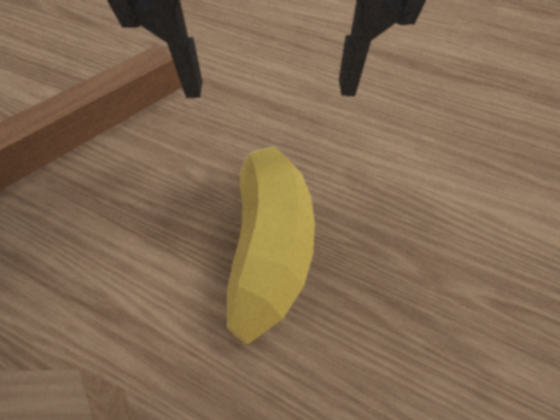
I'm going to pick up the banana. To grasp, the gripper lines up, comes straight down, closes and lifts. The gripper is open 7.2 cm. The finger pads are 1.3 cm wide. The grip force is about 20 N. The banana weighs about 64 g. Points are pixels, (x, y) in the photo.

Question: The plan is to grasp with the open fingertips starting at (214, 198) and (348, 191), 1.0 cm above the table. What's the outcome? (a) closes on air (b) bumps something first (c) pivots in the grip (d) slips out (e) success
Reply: e
